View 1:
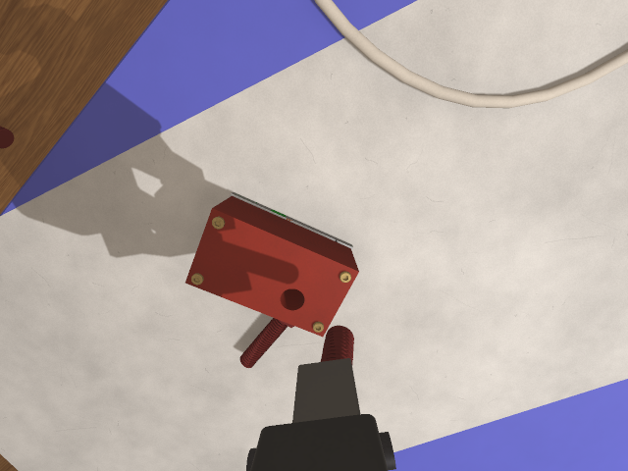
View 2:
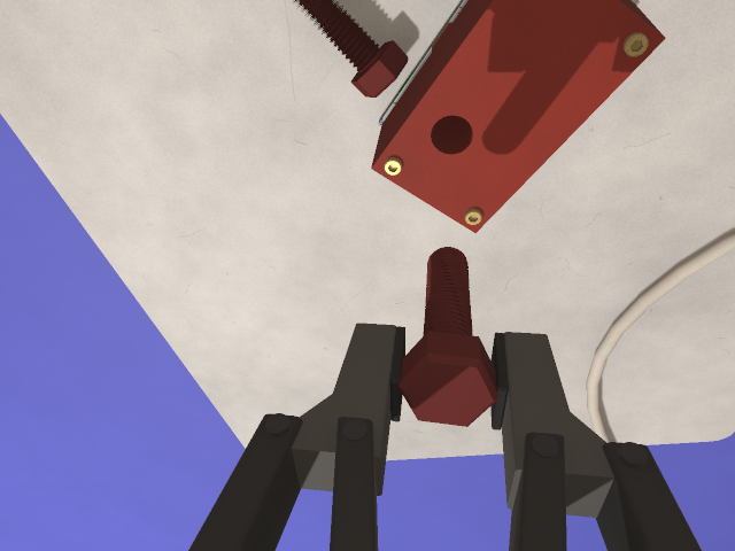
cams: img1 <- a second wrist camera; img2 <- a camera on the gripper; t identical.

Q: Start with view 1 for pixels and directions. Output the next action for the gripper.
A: Tilt the held bolt's rear end 9.6 deg right, pivoting on its tip. Shift the held bolt 22.6 mm left and 4.4 mm farther from the camera. Then push it straight in.
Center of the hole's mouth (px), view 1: (292, 299)
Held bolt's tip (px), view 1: (339, 336)
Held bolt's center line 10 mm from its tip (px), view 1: (337, 353)
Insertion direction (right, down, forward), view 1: [0.00, -0.30, 0.95]
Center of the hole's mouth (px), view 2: (451, 135)
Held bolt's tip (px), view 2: (447, 263)
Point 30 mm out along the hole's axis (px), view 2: (450, 182)
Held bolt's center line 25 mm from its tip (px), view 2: (447, 310)
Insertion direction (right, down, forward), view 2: [0.13, -0.64, 0.76]
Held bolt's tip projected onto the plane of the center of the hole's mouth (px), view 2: (449, 197)
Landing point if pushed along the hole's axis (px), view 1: (334, 292)
